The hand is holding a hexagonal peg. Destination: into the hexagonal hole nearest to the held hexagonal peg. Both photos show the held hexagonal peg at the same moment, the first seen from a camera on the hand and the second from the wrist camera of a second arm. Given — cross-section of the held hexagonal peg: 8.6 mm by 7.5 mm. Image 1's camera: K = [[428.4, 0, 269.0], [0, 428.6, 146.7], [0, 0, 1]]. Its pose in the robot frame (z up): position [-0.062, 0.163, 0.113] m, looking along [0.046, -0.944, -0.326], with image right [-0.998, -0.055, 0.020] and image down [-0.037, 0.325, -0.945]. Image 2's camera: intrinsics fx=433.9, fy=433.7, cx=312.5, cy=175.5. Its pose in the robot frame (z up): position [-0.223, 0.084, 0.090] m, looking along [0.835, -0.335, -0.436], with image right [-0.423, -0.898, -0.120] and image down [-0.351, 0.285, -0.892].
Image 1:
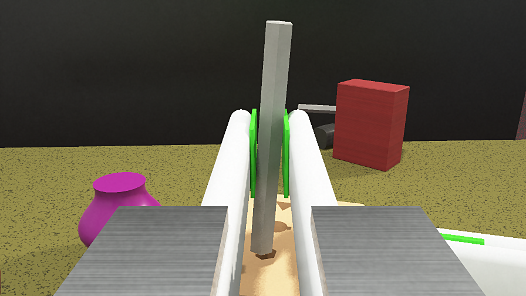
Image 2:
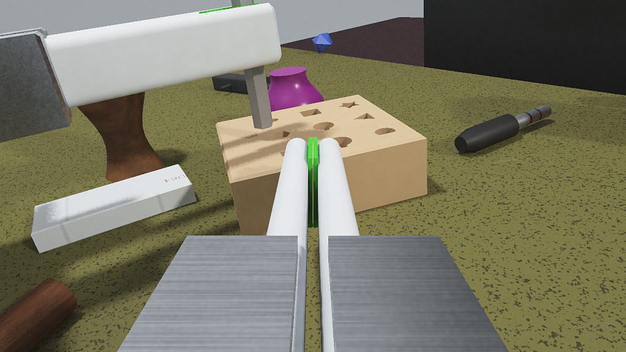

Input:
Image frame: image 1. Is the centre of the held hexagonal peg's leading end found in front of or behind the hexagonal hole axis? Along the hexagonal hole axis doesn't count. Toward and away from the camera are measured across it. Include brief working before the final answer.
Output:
Image 1: tip at (261,248), hexagonal hole at (264,252)
Image 2: tip at (263,125), hexagonal hole at (280,134)
Let g be the gap along the axis, d the offset away from image 1's camera, and s the offset to the right in image 1
s ≈ -1.3 mm
In image 1 it looks 1.3 mm out along the axis: 0.84 g + 0.54 d = 1.3
In image 2 it looks -6.2 mm across the axis (right is positive): 0.93 d + 0.37 s = -6.2
Solving: g = 5.5 mm, d = -6.1 mm
Final answer: in front
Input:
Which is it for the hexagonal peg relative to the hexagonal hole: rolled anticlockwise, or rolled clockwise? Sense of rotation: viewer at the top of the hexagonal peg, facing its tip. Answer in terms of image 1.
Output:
anticlockwise
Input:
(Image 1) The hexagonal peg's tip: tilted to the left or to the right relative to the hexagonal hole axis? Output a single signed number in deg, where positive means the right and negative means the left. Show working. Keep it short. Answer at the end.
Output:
Tip at (261,248)
50 mm back along its center line: (272,108)
If it were straight, that would be at (263,107)
The difference has a component of 9.0 px to the right
At about 3.26 px/mm, that's 9.0 / 3.26 = 2.8 mm
Its top leans asin(2.8 / 50) = 3° that way, so its tip points to the left
Final answer: -3
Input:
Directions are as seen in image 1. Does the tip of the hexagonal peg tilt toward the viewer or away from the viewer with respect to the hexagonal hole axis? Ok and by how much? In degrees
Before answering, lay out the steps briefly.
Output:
If it were straight, the hexagonal peg would be seen about 58° from end-on
It's seen about 57° from end-on
Its top leans 58 - 57 = 1° toward the viewer, so its tip points away from the viewer
Final answer: away, 1 degree
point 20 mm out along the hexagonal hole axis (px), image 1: (265,203)
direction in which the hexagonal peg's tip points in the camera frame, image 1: [-0.08, 0.94, 0.33]
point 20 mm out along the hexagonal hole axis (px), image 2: (272,89)
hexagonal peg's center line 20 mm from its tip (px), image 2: (255,79)
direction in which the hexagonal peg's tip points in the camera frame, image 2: [0.10, 0.87, 0.48]
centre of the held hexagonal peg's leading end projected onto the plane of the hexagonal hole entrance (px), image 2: (265,137)
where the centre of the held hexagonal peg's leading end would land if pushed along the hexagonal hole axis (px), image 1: (260,262)
